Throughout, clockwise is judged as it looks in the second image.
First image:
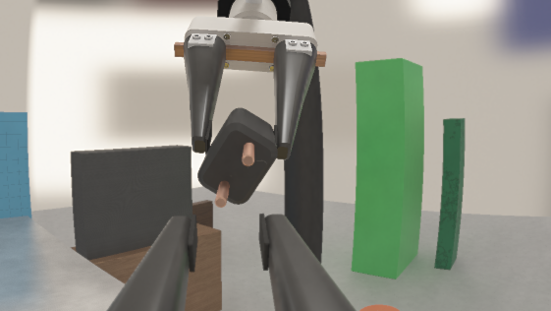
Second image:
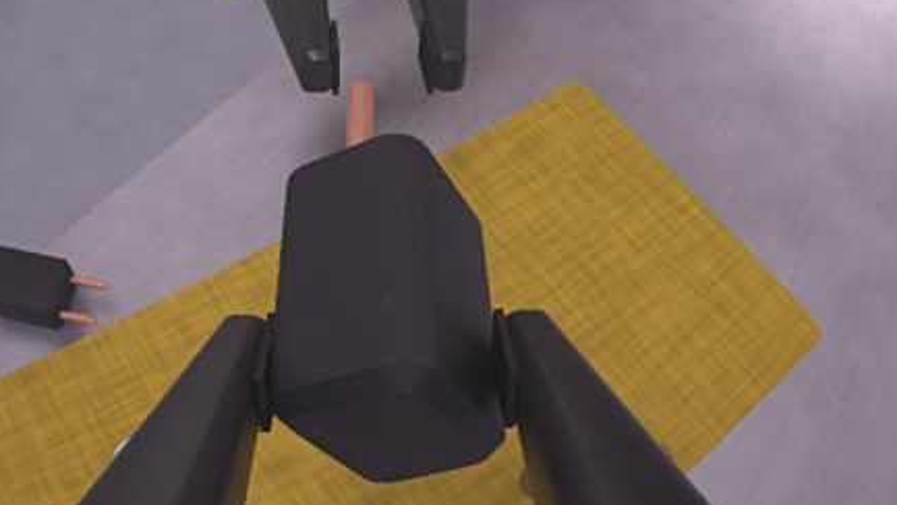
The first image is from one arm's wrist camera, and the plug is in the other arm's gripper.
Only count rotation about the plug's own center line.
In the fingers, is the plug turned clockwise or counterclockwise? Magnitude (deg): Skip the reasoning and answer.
27° counterclockwise
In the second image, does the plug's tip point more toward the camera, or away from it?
away
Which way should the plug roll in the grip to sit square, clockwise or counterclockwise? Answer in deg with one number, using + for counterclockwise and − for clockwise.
-27
